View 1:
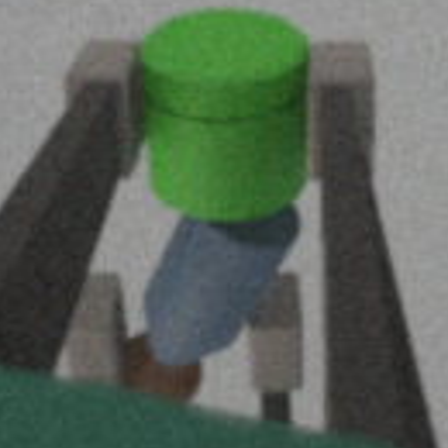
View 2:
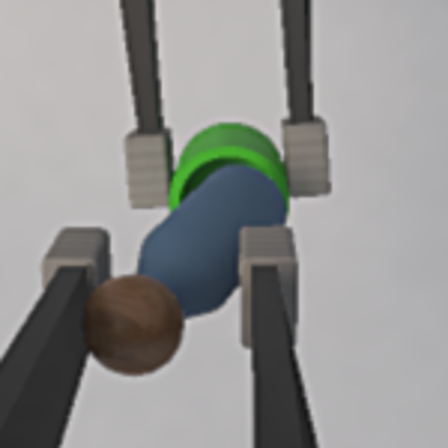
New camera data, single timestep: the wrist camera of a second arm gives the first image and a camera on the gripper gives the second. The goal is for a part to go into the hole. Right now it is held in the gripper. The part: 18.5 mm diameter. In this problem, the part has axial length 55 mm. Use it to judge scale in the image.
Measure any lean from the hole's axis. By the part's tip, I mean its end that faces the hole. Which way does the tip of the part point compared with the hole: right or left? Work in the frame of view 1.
Right
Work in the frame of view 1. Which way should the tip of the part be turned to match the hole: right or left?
Left
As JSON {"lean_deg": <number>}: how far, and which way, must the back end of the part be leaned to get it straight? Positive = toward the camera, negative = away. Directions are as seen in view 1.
{"lean_deg": 8}
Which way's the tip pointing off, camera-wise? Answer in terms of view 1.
Toward the camera.
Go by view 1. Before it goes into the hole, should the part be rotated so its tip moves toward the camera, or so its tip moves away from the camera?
It should be rotated so its tip moves away from the camera.
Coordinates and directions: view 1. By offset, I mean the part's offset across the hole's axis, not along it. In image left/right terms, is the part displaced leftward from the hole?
No
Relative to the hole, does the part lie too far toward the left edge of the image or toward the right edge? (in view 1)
It lies too far toward the right edge.
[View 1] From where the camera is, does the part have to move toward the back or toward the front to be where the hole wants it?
back
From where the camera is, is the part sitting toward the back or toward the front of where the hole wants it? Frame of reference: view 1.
front
